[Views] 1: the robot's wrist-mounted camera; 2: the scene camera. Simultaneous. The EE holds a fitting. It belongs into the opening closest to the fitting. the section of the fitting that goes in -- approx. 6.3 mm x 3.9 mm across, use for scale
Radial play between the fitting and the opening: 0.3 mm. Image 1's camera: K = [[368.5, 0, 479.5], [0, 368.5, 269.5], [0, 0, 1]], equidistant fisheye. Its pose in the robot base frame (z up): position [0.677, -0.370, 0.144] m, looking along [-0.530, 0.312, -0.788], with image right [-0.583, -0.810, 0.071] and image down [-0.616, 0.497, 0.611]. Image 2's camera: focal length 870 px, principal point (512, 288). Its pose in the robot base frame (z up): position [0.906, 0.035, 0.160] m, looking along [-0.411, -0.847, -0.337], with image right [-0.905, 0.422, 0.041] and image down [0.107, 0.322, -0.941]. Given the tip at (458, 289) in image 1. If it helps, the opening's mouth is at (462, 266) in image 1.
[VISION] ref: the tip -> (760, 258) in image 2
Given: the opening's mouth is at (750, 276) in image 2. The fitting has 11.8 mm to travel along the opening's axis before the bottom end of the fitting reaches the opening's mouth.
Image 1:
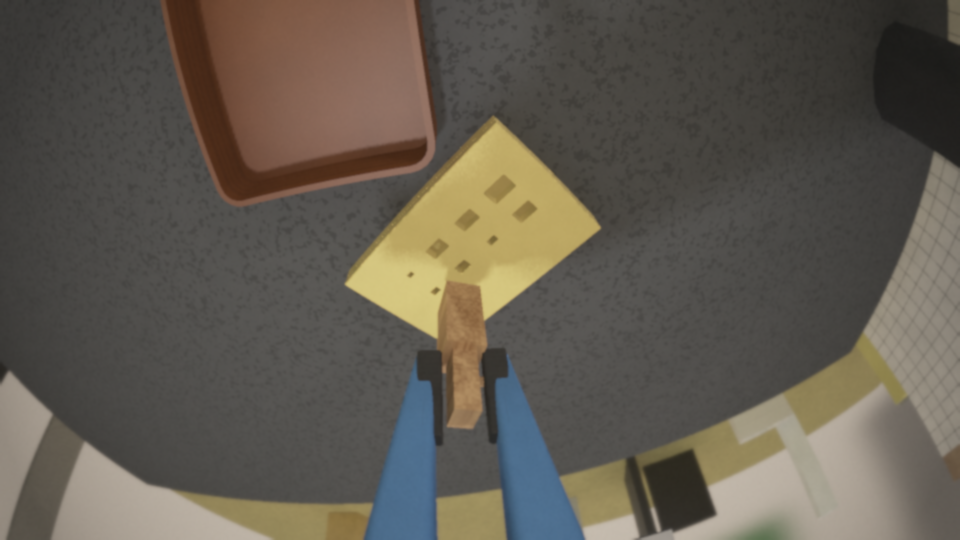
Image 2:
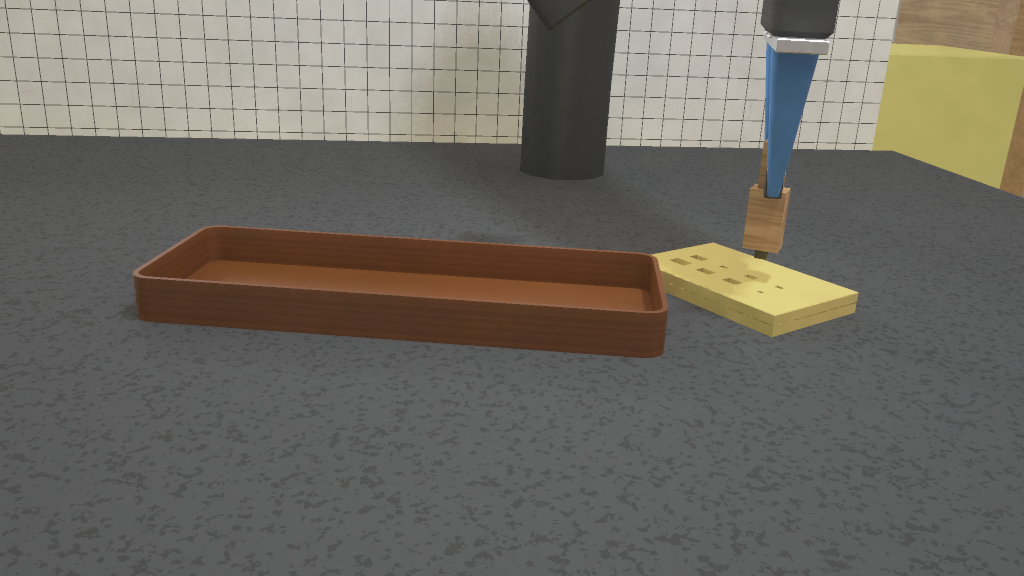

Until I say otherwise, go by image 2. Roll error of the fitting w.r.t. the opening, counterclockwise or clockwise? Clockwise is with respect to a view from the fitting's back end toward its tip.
Counterclockwise
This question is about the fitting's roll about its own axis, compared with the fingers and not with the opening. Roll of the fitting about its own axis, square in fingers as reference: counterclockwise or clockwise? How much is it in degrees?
Clockwise, 14 degrees
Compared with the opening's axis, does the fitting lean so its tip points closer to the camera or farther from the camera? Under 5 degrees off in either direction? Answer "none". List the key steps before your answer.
If it were straight, the fitting would be seen about 74° from end-on
It's seen about 74° from end-on
Its back end leans 74 - 74 = 0°
Answer: none
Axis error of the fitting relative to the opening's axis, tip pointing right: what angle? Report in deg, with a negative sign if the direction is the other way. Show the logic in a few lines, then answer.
Tip at (760, 258)
30 mm back along its center line: (768, 203)
If it were straight, that would be at (768, 203)
The difference has a component of 0.0 px left
At about 1.98 px/mm, that's 0.0 / 1.98 = 0.0 mm
Its back end leans asin(0.0 / 30) = 0° that way
Answer: 0
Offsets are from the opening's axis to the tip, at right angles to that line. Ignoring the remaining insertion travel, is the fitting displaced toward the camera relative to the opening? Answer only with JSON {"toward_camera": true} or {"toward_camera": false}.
{"toward_camera": true}
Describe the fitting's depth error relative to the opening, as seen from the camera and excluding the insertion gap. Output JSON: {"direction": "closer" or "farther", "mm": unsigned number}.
{"direction": "closer", "mm": 2.1}
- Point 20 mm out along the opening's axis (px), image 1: (464, 296)
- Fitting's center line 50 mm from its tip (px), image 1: (462, 387)
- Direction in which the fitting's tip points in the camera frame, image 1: [-0.07, -0.61, 0.79]
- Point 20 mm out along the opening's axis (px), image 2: (755, 241)
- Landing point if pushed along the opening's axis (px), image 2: (757, 278)
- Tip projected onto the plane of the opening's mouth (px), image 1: (457, 272)
